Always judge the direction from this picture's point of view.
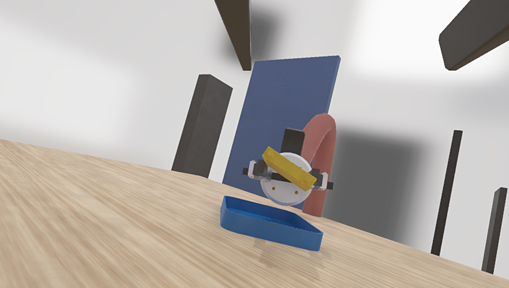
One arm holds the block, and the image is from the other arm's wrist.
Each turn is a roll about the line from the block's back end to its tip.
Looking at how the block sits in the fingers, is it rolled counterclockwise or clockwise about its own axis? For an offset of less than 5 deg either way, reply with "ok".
clockwise
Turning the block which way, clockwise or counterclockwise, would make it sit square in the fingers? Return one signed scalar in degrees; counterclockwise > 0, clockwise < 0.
+25
